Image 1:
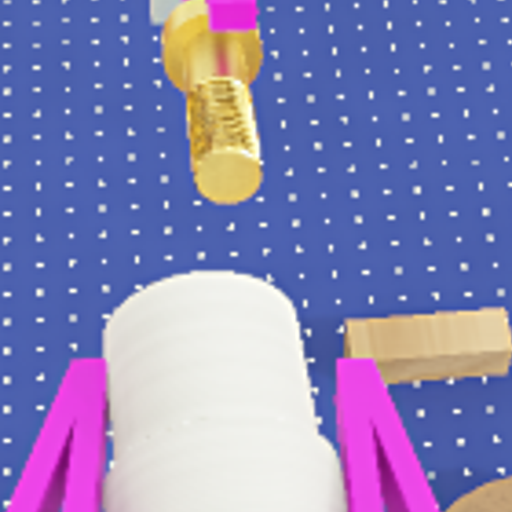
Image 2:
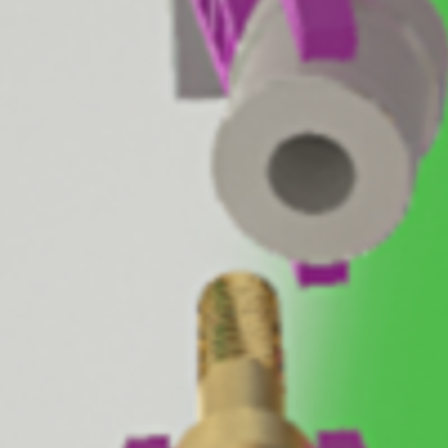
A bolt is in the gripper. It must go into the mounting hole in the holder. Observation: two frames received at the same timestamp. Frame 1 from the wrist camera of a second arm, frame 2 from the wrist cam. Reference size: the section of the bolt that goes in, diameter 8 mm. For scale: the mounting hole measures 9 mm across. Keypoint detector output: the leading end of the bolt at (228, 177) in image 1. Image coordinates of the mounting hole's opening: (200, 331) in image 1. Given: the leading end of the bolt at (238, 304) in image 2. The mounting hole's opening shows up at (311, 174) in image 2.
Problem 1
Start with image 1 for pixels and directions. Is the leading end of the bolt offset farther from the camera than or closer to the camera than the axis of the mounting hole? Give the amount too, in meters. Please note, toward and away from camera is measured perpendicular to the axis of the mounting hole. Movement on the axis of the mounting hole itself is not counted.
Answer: Closer, 0.0038 m
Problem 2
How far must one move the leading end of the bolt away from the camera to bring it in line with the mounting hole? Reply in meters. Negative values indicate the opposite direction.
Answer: +0.0038
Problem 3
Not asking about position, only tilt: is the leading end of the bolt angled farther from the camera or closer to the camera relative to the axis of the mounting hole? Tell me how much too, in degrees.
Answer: Closer, 11°
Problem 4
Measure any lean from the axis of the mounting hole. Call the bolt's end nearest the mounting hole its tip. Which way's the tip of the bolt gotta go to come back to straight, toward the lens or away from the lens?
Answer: Away
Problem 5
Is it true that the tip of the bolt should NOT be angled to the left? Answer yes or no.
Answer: yes
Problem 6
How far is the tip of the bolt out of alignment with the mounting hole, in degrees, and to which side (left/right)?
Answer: 2 degrees, left
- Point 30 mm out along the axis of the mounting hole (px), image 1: (171, 131)
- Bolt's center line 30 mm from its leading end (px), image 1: (210, 37)
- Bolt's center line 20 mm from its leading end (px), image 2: (242, 430)
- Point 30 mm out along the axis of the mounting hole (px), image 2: (263, 325)
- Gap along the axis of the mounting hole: 0.0179 m
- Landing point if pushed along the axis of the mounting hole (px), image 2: (268, 217)
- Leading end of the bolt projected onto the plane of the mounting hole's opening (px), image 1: (249, 302)
